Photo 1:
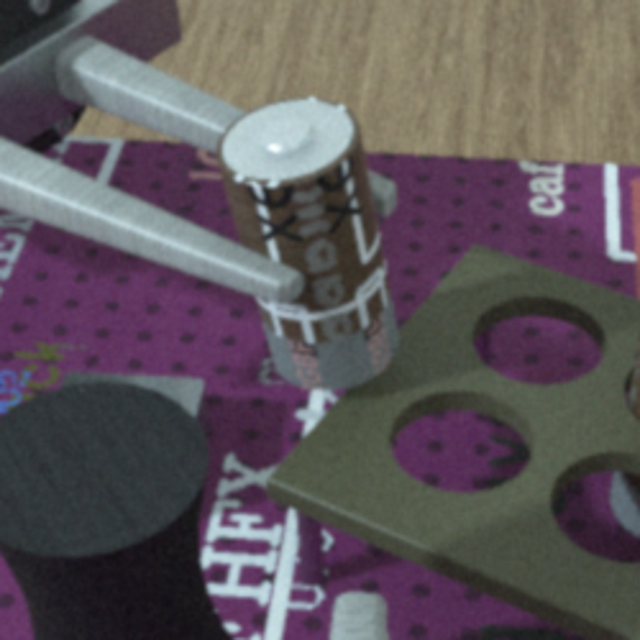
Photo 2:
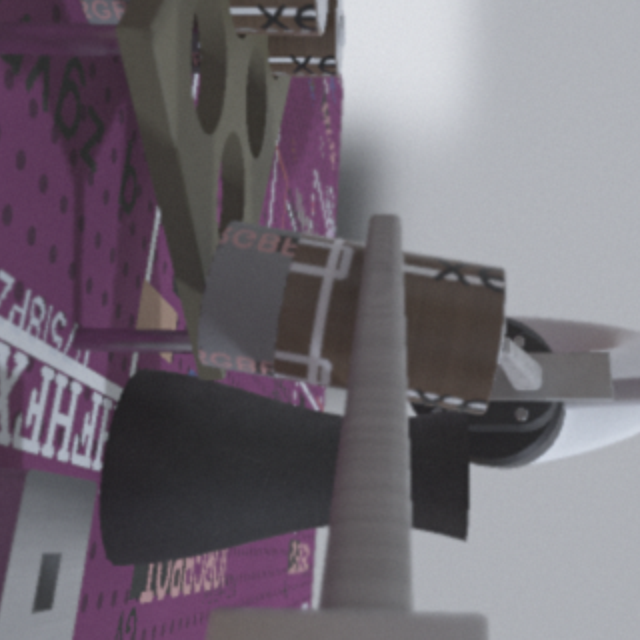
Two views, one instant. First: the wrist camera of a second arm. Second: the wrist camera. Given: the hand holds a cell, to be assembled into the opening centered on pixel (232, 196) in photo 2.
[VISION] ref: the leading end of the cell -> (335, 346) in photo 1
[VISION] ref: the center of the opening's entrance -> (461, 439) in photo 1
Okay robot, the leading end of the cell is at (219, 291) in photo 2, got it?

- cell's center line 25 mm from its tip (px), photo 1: (313, 250)
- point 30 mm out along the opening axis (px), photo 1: (468, 320)
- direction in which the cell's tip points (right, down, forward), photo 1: [0.14, 0.64, 0.76]
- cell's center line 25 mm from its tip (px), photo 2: (355, 315)
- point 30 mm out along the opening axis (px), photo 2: (370, 199)
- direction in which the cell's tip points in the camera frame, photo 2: [-0.99, -0.17, 0.02]
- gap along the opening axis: 4.3 mm
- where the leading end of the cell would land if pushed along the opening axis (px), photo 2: (195, 291)
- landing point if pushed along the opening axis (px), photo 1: (336, 362)
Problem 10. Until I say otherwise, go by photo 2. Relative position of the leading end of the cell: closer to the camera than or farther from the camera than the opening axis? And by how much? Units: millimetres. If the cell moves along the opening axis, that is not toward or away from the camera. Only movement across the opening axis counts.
28.0 mm closer
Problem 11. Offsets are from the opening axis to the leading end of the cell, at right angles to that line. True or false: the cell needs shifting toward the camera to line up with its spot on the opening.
False
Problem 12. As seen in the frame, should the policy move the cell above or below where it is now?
Above
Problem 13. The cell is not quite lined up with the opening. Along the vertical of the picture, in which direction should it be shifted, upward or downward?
Upward
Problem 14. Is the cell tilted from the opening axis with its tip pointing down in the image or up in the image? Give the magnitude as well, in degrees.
8.5 degrees up
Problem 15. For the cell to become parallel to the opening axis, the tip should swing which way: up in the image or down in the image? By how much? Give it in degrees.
8.5 degrees down
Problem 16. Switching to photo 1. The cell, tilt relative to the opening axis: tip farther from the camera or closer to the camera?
farther
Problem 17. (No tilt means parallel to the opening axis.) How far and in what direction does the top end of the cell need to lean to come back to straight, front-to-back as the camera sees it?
2.2° away from the camera
